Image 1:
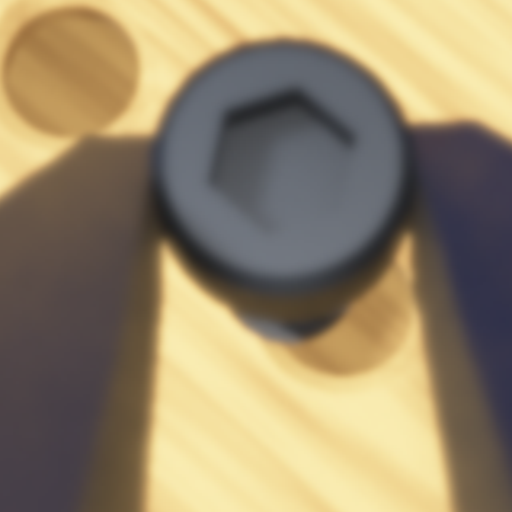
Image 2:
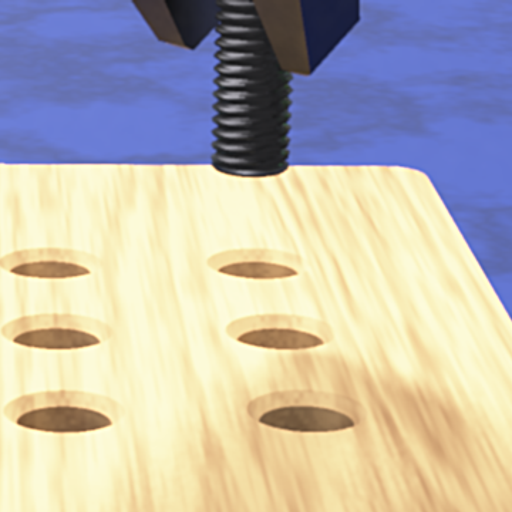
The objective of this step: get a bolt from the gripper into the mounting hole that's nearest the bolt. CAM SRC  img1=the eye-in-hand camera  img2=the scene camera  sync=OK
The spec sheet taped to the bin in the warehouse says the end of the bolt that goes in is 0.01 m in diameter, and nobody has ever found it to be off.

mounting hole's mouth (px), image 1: [342, 301]
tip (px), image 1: [287, 275]
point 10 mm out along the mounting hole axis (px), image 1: [343, 272]
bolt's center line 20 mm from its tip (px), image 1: [284, 204]
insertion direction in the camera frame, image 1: [0.04, 0.31, 0.95]
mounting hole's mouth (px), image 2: [280, 331]
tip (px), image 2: [249, 168]
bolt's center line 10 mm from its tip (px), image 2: [252, 88]
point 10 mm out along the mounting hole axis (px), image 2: [284, 255]
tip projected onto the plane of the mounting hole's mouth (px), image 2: [243, 328]
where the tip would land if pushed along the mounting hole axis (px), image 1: [290, 335]

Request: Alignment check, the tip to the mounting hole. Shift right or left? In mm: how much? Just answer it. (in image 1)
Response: 4 mm right

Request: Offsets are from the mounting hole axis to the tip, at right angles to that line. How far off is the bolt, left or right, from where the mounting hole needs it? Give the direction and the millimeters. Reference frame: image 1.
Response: 4 mm left

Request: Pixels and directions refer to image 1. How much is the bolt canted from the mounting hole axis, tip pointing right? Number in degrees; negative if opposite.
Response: 0.0

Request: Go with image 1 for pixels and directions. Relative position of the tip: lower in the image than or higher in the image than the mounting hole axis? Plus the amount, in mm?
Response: 3 mm lower

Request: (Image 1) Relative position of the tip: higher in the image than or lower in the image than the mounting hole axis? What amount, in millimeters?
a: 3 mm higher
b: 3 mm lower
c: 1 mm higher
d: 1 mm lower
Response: b

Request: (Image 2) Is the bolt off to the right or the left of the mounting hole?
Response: It's off to the left.
